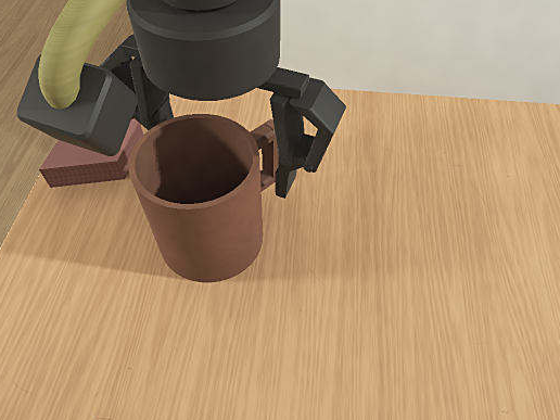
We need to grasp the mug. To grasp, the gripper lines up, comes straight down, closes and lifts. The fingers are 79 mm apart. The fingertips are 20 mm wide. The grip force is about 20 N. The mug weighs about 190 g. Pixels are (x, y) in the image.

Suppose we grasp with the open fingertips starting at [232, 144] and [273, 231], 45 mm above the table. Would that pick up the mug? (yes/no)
yes
